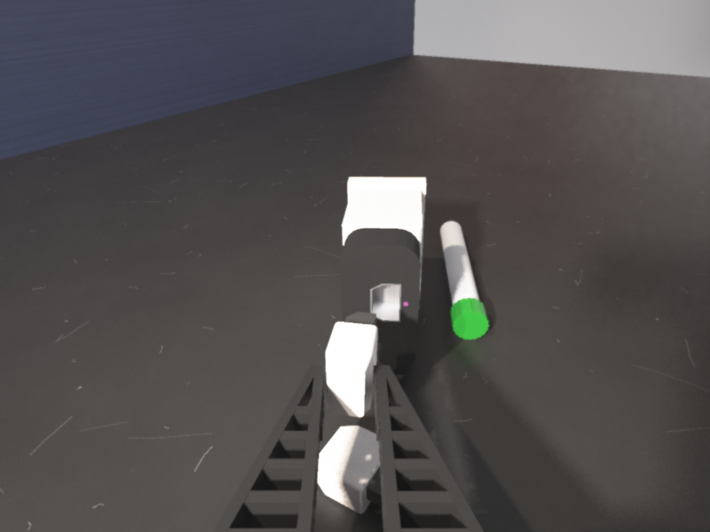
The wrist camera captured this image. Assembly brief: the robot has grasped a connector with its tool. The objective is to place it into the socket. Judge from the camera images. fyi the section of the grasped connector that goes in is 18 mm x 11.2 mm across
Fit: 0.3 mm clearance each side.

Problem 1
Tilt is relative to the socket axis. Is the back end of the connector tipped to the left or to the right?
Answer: left
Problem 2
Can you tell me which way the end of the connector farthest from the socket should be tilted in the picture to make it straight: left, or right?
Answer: Right
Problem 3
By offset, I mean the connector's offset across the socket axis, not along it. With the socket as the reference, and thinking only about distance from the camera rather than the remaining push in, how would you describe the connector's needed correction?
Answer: Further from the camera
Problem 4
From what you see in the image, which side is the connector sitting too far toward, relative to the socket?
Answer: The left
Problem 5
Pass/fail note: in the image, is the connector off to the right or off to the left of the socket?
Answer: Off to the left
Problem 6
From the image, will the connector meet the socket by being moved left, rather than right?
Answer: No
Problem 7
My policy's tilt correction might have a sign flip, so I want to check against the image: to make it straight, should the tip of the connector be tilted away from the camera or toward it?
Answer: The tip should be tilted toward the camera.
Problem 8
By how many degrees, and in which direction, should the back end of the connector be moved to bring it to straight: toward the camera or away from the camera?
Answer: 3°, away from the camera
